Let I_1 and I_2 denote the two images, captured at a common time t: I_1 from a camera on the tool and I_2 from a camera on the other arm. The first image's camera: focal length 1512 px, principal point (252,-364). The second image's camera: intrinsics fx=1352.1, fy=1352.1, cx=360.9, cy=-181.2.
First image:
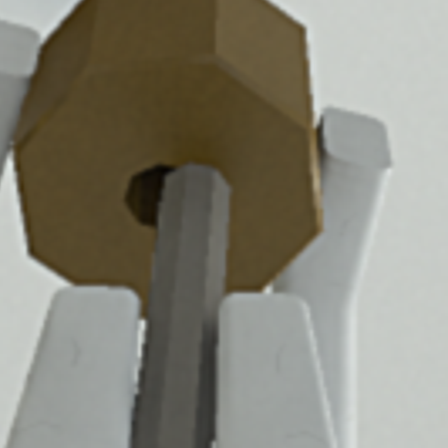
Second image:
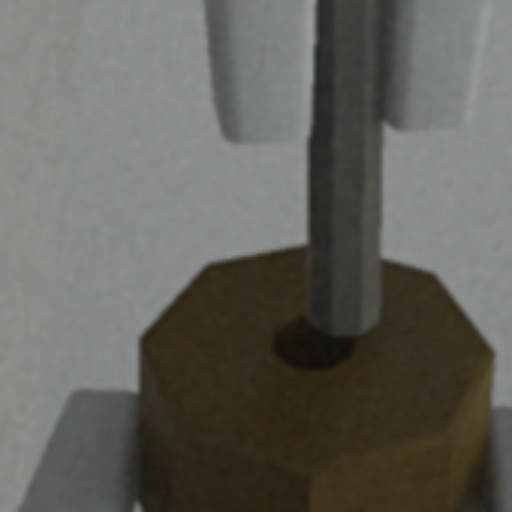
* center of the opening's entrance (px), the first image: (163,197)
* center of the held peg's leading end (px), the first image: (195,193)
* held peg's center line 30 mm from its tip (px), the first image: (173,422)
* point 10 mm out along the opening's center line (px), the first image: (158,264)
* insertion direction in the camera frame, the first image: [-0.01, -0.28, 0.96]
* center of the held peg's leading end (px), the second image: (343,313)
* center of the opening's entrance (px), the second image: (312,342)
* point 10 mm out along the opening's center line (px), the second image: (317,248)
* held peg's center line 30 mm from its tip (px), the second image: (346,19)
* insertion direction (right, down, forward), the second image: [-0.05, 0.96, 0.27]
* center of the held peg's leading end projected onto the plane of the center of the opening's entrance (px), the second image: (342,326)
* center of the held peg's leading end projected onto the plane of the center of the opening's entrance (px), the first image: (196,184)

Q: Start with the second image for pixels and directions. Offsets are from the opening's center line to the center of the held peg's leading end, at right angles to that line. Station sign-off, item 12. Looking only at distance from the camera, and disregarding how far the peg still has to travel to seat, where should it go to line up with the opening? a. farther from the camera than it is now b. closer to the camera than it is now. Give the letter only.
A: b

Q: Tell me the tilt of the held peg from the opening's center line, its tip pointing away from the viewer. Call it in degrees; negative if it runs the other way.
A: 0

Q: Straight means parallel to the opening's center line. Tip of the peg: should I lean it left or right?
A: Left.
